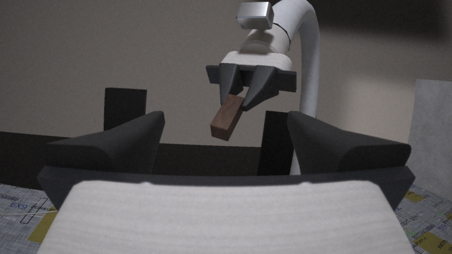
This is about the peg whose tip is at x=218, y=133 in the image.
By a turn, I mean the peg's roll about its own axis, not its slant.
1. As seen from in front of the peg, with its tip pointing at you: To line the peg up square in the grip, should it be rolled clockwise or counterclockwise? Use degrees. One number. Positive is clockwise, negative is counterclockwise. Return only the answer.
-9.4

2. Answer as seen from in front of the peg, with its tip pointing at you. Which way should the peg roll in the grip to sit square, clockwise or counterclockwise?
Counterclockwise
